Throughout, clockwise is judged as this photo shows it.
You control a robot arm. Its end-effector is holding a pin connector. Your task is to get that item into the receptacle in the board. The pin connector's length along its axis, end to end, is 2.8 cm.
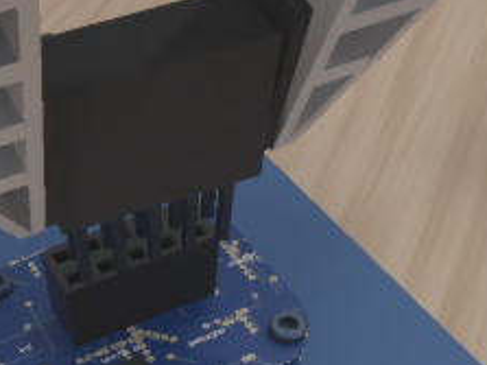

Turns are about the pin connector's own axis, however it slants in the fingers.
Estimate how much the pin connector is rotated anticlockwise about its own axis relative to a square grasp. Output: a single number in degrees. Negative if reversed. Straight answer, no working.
-5
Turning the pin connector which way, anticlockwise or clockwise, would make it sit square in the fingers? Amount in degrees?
anticlockwise, 5 deg
